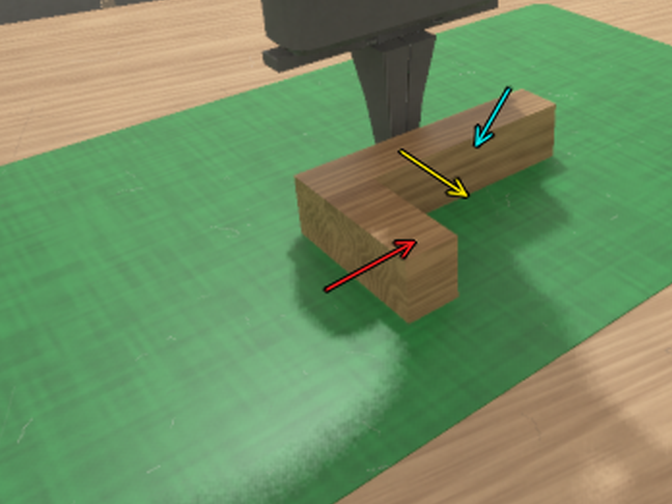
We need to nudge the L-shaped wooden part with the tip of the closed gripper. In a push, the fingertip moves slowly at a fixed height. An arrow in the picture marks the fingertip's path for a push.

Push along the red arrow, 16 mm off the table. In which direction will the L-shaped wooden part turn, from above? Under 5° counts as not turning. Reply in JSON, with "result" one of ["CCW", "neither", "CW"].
{"result": "CCW"}

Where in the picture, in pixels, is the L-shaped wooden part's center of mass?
(423, 186)

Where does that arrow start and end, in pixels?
From (326, 289) to (413, 242)
